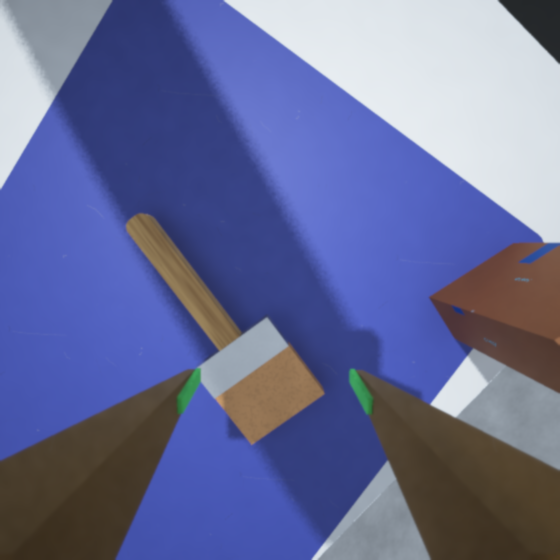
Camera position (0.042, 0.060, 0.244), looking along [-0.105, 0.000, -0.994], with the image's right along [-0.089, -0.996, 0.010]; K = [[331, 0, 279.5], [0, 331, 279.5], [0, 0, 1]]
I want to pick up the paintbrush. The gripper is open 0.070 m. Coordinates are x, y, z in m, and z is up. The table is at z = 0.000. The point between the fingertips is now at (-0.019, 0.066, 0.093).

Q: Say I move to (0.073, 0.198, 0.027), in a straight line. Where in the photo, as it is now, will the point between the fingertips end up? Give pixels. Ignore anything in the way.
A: (58, 216)

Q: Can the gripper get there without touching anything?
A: Yes.
